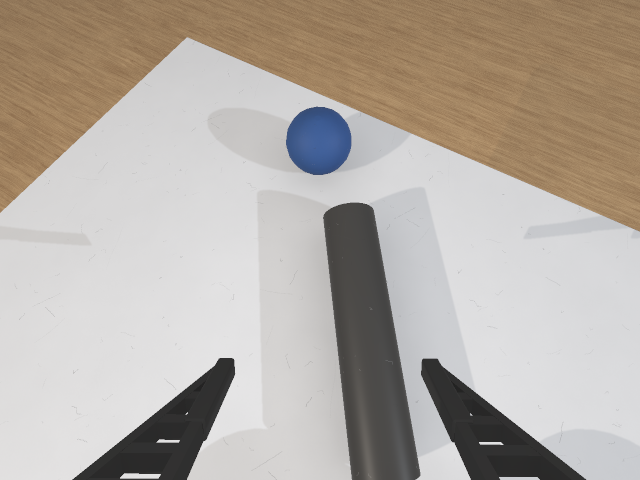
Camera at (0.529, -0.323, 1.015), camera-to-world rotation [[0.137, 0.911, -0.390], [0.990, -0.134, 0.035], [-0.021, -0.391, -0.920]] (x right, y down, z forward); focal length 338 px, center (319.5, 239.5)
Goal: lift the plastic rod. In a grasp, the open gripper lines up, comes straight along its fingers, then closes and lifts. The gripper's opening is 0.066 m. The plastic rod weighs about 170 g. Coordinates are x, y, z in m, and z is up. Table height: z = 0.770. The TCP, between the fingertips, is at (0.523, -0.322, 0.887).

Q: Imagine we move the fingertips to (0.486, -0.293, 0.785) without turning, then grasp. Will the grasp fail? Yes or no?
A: No

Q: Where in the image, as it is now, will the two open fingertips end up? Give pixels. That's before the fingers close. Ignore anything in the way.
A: (312, 309) and (410, 309)

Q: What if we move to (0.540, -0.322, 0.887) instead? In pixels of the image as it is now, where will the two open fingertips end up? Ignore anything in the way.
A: (237, 417) and (433, 418)

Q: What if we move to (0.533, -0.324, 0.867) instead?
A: (243, 396) and (409, 397)

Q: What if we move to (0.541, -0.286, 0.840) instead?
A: (337, 400) and (480, 400)

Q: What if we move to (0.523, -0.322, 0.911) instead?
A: (213, 362) and (442, 362)

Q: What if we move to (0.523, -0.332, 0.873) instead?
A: (217, 371) and (386, 372)

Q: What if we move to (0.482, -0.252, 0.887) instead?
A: (400, 235) and (562, 234)

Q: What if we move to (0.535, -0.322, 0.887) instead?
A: (236, 402) and (429, 403)

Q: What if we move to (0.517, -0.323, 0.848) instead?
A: (253, 355) and (394, 356)
